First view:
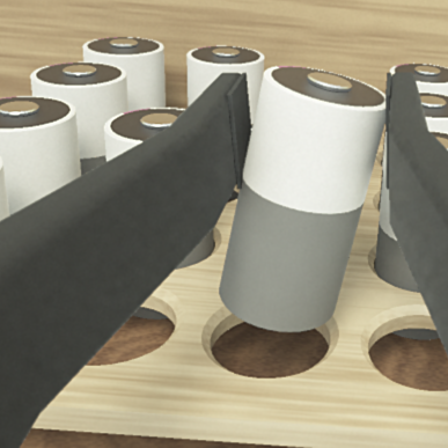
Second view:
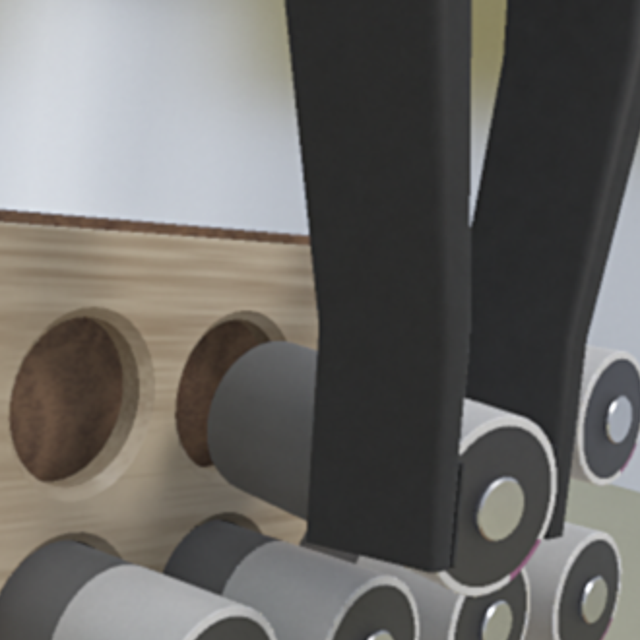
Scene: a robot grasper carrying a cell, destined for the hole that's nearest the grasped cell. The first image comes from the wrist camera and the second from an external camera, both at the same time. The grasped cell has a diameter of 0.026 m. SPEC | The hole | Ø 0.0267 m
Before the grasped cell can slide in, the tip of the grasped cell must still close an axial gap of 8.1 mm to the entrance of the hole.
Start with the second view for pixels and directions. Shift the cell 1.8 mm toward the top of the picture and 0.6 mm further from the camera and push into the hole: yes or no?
No. Swing the cell's back end 5° toward the top of the picture and 9° further from the camera, pivoting on its tip. Then make that move, and slide it straight in.
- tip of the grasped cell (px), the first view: (277, 297)
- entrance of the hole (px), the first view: (271, 332)
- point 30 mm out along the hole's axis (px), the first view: (275, 213)
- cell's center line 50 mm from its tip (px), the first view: (328, 85)
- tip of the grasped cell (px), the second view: (268, 416)
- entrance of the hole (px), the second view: (237, 397)
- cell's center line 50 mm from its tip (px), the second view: (495, 507)
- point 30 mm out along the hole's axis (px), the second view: (379, 432)
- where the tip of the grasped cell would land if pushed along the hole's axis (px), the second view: (232, 407)
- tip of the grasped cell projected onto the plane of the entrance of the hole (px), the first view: (276, 327)

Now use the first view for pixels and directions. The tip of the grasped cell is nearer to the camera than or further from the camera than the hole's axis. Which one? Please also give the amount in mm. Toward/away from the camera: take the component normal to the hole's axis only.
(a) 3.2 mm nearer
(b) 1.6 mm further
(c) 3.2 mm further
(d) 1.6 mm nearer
b

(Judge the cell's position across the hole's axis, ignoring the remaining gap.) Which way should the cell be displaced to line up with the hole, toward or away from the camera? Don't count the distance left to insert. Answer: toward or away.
toward
